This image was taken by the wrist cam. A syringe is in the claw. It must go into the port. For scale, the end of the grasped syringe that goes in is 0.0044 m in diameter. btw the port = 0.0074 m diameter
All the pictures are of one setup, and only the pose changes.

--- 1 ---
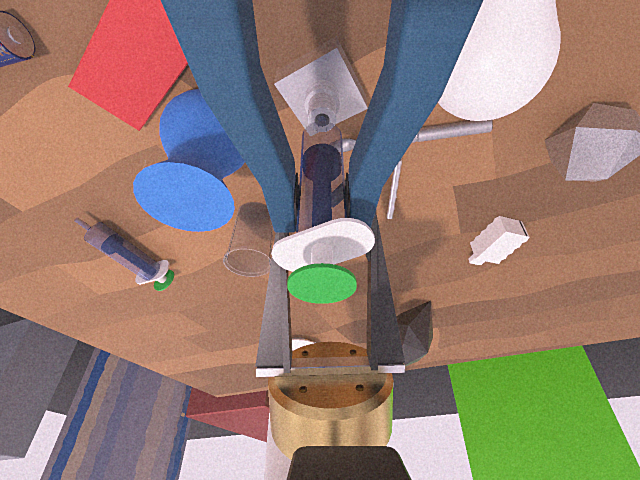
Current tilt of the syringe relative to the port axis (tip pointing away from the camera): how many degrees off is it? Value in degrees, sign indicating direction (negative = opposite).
0
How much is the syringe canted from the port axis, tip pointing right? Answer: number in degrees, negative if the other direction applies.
0
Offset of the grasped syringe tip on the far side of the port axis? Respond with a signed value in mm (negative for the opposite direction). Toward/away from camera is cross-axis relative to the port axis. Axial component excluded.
-1
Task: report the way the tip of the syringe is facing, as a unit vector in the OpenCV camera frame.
[0.00, -0.77, 0.63]
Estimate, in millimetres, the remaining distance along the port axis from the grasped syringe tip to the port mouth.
1 mm

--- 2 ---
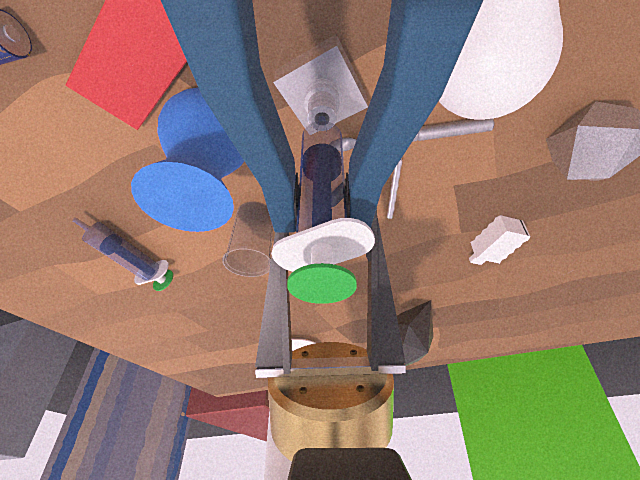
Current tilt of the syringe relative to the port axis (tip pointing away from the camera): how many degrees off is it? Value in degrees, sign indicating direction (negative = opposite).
0
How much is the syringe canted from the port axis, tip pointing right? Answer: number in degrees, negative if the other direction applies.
0
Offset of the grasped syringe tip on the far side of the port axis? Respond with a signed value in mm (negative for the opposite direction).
0
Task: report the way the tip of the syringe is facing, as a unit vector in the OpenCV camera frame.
[0.00, -0.77, 0.63]
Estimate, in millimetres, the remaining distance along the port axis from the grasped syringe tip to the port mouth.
0 mm

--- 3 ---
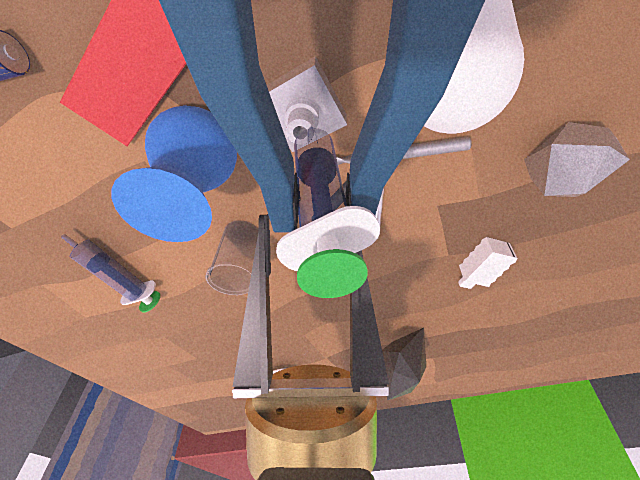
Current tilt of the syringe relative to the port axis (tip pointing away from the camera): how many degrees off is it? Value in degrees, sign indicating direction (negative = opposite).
1
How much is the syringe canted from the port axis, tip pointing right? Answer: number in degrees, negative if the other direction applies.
-6
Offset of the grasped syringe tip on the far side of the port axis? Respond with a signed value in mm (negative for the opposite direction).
-2
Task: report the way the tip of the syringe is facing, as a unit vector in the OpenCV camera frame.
[-0.09, -0.70, 0.71]
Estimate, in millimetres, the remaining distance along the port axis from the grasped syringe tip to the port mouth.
1 mm

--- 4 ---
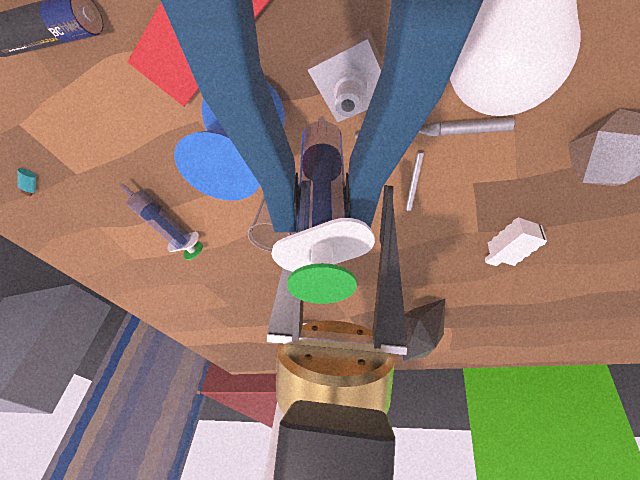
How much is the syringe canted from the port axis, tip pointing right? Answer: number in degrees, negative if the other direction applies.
-7
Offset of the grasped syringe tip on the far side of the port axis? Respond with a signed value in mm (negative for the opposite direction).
-3
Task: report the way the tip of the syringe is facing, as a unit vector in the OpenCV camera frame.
[0.00, -0.77, 0.63]
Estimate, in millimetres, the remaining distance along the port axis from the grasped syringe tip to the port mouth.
21 mm
